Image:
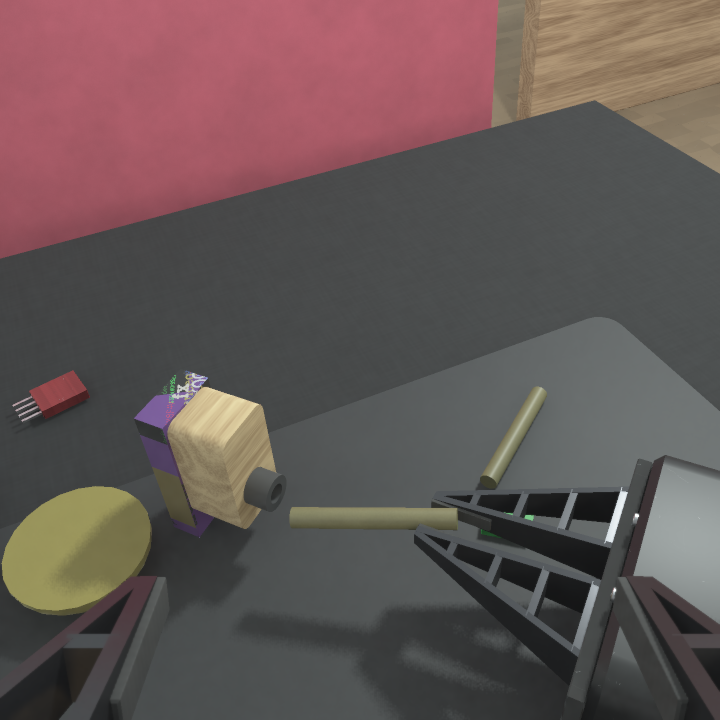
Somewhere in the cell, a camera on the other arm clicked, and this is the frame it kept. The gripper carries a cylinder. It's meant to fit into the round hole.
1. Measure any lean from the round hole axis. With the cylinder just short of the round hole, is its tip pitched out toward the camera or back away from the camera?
Out toward the camera

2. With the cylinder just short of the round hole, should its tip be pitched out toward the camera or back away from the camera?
Back away from the camera

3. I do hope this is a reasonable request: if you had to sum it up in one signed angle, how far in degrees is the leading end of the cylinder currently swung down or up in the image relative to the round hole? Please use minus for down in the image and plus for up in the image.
-19°

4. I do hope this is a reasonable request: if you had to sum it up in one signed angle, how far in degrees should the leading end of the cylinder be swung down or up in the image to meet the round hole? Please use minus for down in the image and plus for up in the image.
+19°

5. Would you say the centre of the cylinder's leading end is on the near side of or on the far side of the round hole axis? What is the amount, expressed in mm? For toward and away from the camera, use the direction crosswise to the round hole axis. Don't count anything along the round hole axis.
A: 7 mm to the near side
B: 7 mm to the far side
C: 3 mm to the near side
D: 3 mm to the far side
A

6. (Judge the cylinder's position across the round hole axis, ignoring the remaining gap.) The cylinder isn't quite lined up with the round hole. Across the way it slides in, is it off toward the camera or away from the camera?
toward

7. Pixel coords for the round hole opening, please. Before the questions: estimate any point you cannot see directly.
(276, 493)

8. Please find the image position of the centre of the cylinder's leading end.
(292, 517)

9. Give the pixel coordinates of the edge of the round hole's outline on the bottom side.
(272, 503)

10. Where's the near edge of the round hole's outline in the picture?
(272, 491)

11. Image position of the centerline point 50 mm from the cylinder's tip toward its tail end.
(411, 518)

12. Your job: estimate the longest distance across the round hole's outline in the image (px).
21 px

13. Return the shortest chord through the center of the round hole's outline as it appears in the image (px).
9 px

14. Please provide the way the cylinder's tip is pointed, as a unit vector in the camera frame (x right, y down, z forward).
[-0.98, 0.03, 0.19]

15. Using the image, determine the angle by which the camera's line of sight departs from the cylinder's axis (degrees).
74 degrees

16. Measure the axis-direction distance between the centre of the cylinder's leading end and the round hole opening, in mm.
14 mm

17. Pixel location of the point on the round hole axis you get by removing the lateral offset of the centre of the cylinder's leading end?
(304, 504)

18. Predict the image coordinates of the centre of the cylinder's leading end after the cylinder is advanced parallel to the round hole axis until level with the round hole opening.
(263, 506)

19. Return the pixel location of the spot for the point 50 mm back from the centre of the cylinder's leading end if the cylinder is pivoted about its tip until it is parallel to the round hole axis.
(402, 560)
